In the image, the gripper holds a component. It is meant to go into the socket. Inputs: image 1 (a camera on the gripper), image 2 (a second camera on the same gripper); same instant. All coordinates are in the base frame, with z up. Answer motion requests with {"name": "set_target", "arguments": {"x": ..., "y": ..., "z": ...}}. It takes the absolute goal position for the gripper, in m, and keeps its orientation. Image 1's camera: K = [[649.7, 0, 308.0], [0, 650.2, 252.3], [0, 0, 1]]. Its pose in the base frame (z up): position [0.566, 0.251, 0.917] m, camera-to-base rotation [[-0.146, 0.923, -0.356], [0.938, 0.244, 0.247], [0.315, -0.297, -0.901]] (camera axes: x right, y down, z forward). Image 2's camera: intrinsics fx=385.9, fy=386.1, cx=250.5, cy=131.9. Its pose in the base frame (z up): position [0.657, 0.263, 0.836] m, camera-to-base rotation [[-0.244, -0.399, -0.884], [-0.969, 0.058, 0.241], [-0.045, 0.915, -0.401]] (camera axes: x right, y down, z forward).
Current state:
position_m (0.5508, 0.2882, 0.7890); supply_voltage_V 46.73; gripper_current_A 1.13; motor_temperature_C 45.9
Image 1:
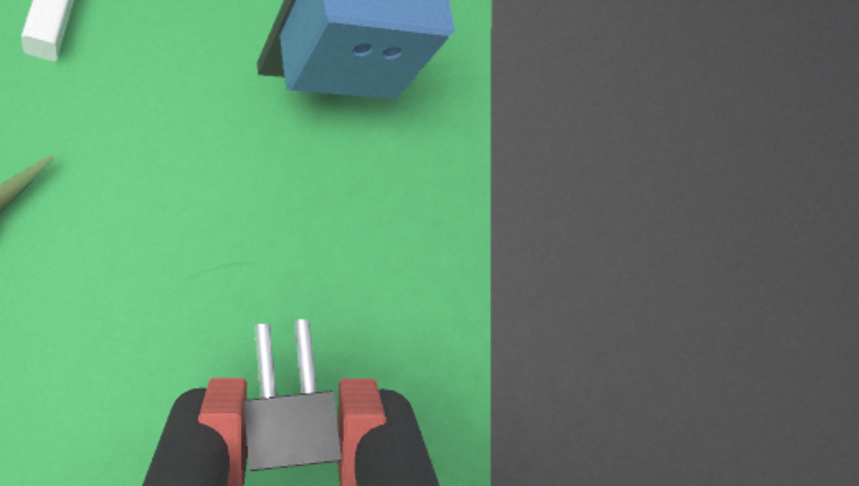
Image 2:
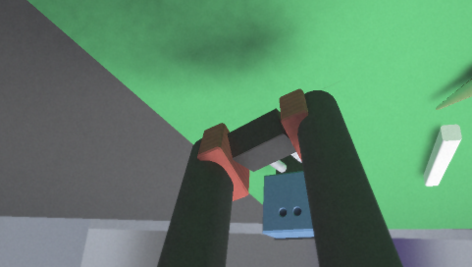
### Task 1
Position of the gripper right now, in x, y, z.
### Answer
(0.5508, 0.2882, 0.7890)
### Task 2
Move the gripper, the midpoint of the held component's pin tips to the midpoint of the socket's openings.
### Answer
{"name": "set_target", "arguments": {"x": 0.4795, "y": 0.3003, "z": 0.7901}}
